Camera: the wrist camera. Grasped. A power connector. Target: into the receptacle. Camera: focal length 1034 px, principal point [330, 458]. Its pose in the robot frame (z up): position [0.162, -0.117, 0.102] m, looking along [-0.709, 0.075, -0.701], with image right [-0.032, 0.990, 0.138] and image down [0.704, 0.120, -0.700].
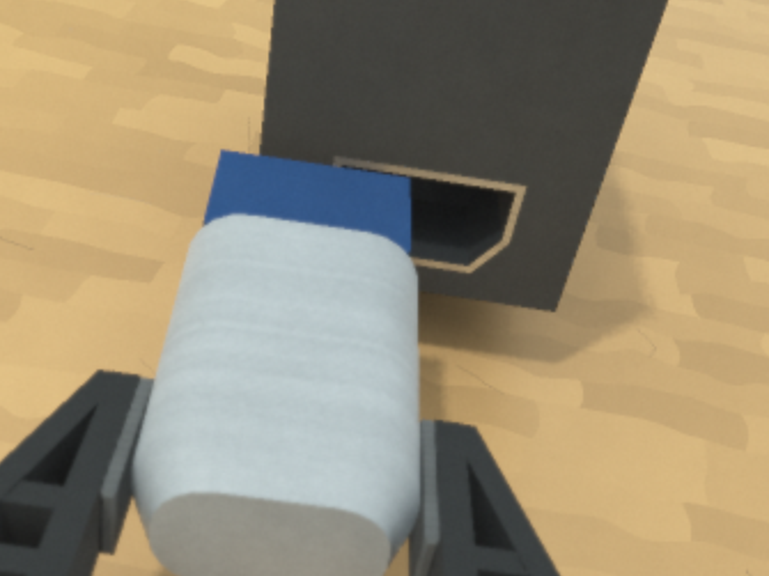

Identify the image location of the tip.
[310, 205]
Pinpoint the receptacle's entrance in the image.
[419, 219]
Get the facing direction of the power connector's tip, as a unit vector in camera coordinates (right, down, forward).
[0.05, -0.71, 0.70]
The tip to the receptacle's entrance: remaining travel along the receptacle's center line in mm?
11.5 mm
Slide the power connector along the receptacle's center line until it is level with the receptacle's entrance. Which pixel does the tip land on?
[316, 160]
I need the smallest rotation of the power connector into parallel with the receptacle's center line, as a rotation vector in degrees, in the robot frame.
[0, -1, -1]
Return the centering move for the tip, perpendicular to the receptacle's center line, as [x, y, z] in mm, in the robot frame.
[0.5, 15.5, -6.4]
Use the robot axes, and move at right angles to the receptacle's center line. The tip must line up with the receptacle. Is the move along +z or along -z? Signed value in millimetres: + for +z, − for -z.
-6.4
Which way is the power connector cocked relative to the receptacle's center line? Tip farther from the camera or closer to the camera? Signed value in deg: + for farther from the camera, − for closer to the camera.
-1
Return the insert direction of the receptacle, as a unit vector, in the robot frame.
[-1.00, 0.03, 0.00]
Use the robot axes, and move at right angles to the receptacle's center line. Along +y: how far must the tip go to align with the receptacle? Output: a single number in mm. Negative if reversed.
15.5
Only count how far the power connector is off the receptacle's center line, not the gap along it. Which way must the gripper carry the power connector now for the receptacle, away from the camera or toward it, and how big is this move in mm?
Away from the camera, 8.0 mm.
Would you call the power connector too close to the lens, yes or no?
Yes
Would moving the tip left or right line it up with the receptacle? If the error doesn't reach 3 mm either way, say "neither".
right
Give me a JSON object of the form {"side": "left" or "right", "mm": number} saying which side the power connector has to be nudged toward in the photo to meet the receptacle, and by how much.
{"side": "right", "mm": 14.8}
